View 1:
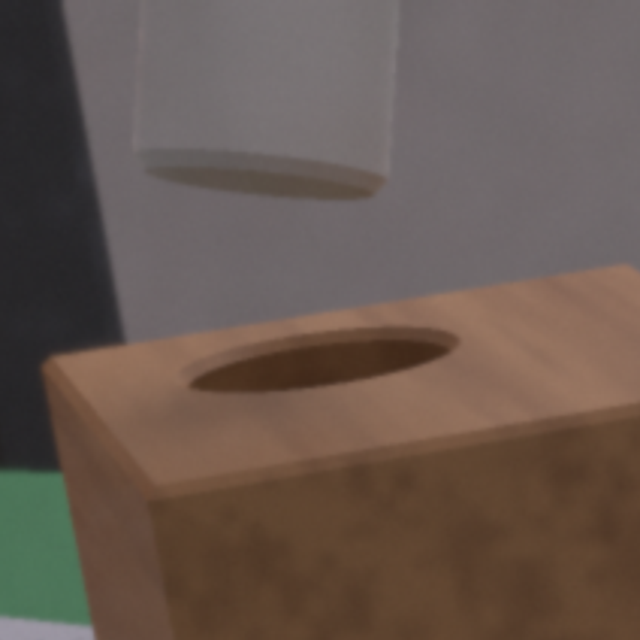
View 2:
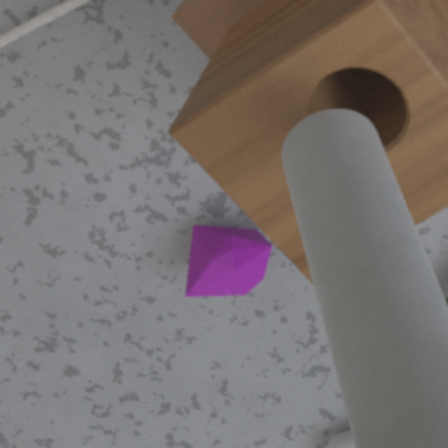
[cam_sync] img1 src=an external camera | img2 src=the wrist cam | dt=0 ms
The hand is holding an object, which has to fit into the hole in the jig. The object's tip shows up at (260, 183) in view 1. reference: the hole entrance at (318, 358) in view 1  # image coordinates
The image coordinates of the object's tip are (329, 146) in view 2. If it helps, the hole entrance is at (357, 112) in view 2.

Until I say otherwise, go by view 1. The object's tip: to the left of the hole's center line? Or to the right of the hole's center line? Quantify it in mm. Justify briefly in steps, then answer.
Tip at (260, 183), hole at (318, 358)
Gap along the axis ≈ 12.2 mm
Pushed straight in, it lands at (292, 369)
Its miss has a component of 27.3 px to the left
Scale that way ≈ 15.48 px/mm
Offset = 27.3 / 15.48 = 1.8 mm
So: Left, 1.8 mm
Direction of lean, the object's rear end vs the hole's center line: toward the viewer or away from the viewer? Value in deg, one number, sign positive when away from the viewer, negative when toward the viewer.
15
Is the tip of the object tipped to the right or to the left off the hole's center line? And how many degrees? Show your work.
Tip at (260, 183)
10 mm back along its center line: (269, 26)
If it were straight, that would be at (232, 26)
The difference has a component of 36.0 px to the right
At about 15.89 px/mm, that's 36.0 / 15.89 = 2.3 mm
Its rear end leans asin(2.3 / 10) = 13° that way, so its tip points to the left
So: Left, 13 deg
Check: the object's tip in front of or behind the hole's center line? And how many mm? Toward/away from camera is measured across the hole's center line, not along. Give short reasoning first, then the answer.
View 1: tip at (260, 183), hole at (318, 358)
View 2: tip at (329, 146), hole at (357, 112)
Let g be the gap along the axis, d the offset away from view 1's camera, and s the offset to the right in view 1
s ≈ -1.8 mm
In view 1 it looks 11.5 mm out along the axis: 0.98 g + 0.19 d = 11.5
In view 2 it looks -3.0 mm across the axis (right is positive): 0.74 d + 0.67 s = -3.0
Solving: g = 12.2 mm, d = -2.4 mm
So: In front, 2.4 mm
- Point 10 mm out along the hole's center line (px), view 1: (292, 207)
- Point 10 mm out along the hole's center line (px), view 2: (349, 142)
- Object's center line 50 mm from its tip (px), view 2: (404, 374)
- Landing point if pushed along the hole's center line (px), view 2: (340, 110)
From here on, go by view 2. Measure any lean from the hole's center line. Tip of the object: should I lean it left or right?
Right.
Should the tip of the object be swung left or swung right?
It should be swung right.
